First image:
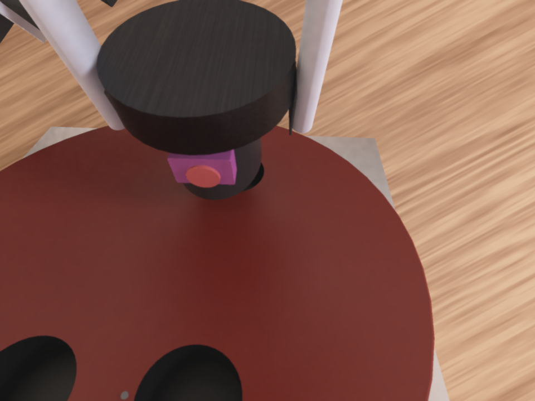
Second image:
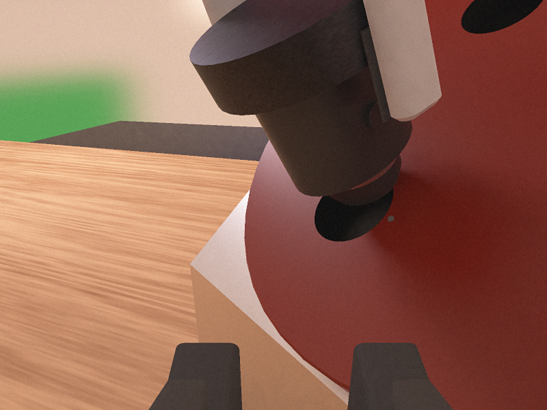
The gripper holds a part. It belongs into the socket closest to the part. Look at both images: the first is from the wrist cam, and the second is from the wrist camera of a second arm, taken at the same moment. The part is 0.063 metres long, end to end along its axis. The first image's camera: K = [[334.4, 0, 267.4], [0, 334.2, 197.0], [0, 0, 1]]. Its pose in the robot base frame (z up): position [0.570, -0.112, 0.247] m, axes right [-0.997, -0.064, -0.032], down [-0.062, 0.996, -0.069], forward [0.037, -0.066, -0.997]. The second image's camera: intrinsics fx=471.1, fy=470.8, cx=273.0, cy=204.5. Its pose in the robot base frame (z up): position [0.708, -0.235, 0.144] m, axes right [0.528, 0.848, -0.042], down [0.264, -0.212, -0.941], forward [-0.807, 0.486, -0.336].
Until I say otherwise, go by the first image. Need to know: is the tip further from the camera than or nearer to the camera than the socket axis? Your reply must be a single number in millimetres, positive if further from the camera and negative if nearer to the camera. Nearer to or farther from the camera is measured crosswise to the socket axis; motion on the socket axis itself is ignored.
-7
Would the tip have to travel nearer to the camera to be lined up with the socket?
No
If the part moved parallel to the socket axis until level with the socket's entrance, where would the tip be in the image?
(224, 181)
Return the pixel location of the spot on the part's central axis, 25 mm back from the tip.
(216, 137)
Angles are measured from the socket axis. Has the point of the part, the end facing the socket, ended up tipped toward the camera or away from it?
Away from it
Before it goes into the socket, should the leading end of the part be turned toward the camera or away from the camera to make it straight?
toward
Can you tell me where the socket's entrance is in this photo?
(232, 171)
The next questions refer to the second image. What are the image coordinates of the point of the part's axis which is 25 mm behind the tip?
(338, 121)
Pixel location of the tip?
(365, 182)
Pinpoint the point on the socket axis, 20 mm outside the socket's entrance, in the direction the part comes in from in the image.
(321, 167)
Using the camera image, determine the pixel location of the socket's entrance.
(352, 204)
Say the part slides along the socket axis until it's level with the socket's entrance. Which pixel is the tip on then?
(370, 188)
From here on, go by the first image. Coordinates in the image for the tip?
(224, 175)
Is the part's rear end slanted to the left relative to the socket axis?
Yes
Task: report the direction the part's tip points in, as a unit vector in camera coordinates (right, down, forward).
[0.01, 0.54, 0.84]
